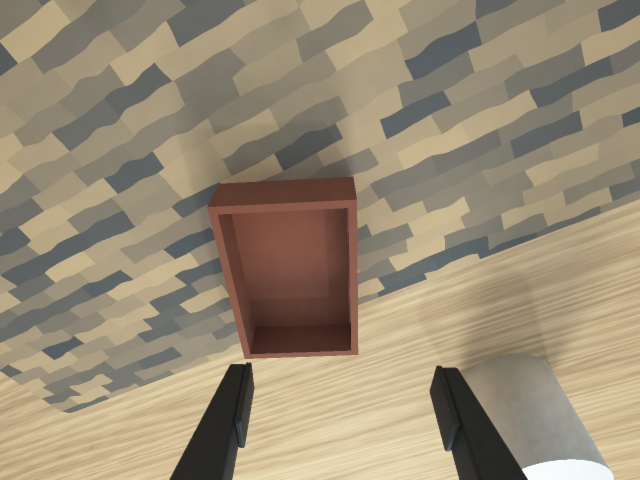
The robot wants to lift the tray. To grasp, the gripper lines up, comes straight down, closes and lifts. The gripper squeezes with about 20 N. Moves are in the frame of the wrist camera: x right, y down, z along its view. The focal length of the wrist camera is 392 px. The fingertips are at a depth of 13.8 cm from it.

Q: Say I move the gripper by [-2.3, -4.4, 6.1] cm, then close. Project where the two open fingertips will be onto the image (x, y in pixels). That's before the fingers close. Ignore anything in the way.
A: [227, 246] and [352, 248]

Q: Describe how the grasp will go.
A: A finger hits the tray on the way in.
